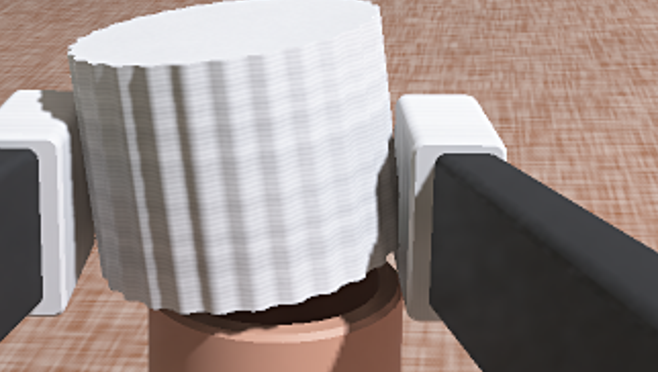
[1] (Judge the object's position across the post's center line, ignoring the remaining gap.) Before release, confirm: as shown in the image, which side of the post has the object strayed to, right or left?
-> Left
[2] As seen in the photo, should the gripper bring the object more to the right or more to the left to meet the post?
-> It should bring it more to the right.
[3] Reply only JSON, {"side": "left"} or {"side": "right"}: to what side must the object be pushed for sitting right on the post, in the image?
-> {"side": "right"}
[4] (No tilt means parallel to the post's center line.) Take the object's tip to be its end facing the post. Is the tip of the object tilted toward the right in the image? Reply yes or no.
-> yes
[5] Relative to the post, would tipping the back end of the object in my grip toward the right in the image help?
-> Yes
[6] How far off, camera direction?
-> 2.0 mm too far from the camera.
